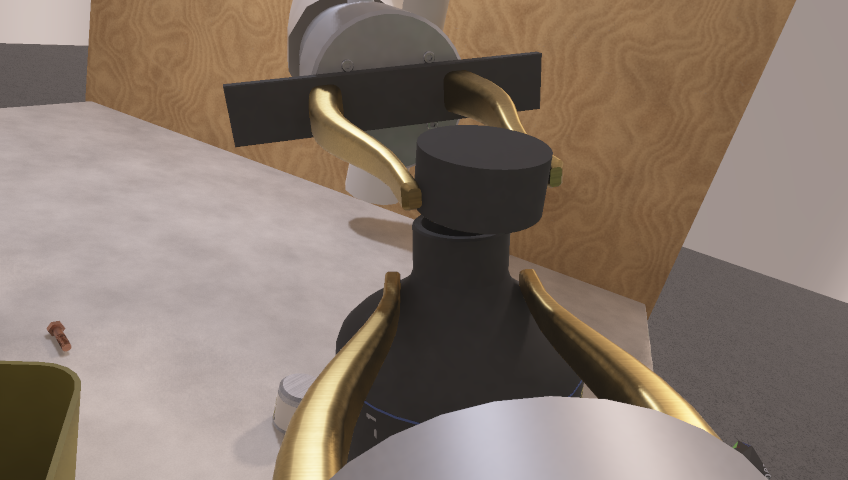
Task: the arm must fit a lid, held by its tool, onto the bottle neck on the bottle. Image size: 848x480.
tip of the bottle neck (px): x=461, y=222
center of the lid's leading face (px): x=477, y=205
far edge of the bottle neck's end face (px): x=462, y=207
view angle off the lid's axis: 66 deg
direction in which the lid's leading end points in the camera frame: [-0.07, 0.88, 0.46]
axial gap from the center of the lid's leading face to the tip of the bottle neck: 10 mm
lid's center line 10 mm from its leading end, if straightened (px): x=478, y=168
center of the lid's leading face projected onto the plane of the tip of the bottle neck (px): x=476, y=240
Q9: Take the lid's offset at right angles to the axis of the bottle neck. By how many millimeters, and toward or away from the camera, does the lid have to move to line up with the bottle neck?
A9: 14 mm away from the camera.
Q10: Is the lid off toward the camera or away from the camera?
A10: toward the camera
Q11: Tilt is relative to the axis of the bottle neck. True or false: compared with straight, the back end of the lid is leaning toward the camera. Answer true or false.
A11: true
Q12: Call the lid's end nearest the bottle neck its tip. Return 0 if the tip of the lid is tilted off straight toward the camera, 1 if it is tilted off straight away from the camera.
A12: 1
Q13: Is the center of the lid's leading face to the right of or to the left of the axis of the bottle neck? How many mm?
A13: 4 mm right
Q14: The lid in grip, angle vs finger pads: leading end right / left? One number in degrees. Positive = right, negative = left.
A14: -6
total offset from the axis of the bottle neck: 15 mm
